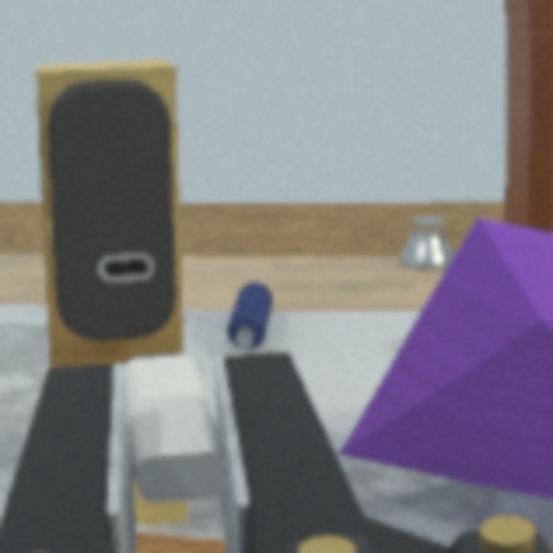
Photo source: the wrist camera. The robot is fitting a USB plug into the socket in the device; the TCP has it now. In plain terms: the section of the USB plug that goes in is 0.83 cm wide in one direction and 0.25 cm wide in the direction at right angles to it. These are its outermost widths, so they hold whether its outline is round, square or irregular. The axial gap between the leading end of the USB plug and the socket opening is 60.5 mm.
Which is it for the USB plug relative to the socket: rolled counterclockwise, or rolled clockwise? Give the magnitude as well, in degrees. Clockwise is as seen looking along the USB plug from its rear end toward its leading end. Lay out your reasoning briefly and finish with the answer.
Across its leading end, its midline runs from [129, 364] to [184, 360]
Matched to the socket, that would run from [129, 363] to [184, 361]
So it's rolled about 2° counterclockwise
Answer: 2° counterclockwise
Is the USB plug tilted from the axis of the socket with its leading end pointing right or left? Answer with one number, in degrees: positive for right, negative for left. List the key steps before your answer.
Leading end at [157, 362]
30 mm back along its center line: [171, 434]
If it were straight, that would be at [177, 437]
The difference has a component of 5.9 px left
At about 8.02 px/mm, that's 5.9 / 8.02 = 0.7 mm
Its rear end leans asin(0.7 / 30) = 1° that way, so its leading end points right
Answer: 1
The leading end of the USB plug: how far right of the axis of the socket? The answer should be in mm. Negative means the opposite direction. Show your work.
Leading end at [157, 362], socket at [126, 267]
Gap along the axis ≈ 60.5 mm
Pushed straight in, it lands at [131, 266]
Its miss has a component of 5.1 px right
Scale that way ≈ 5.0 px/mm
Offset = 5.1 / 5.0 = 1.0 mm
Answer: 1.0
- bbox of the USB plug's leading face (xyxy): [129, 352, 184, 371]
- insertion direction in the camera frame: [-0.05, -0.12, 0.99]
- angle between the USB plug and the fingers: 6°
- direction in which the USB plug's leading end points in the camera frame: [-0.02, -0.10, 0.99]
